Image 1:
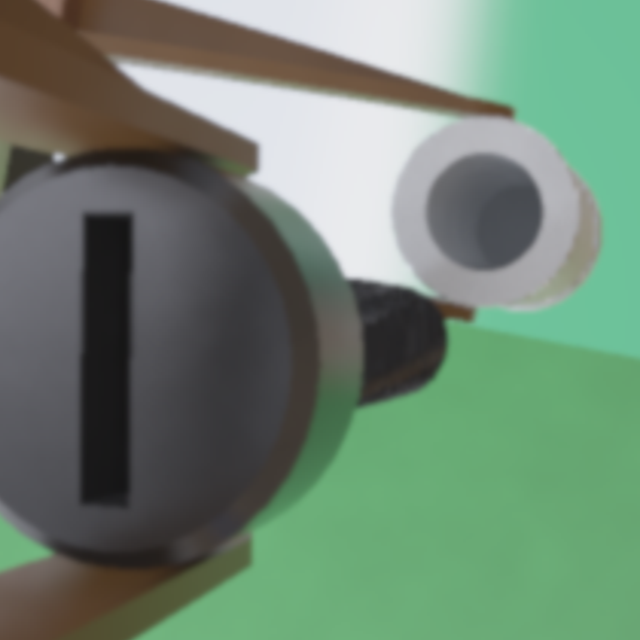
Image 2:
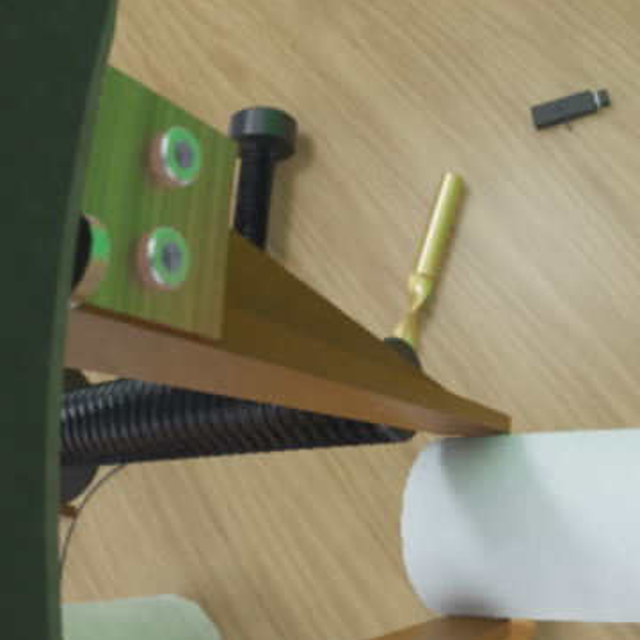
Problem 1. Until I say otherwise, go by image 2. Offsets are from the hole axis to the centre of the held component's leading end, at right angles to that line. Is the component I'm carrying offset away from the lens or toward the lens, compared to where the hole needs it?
It's offset toward the lens.

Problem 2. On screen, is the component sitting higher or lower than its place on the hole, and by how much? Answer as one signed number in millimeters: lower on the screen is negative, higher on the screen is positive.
+25.5 mm

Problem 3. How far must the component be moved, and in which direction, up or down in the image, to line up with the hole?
25.5 mm down

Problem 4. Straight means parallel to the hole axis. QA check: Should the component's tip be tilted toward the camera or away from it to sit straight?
The tip should be tilted 2° toward the camera.

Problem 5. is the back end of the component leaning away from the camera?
no
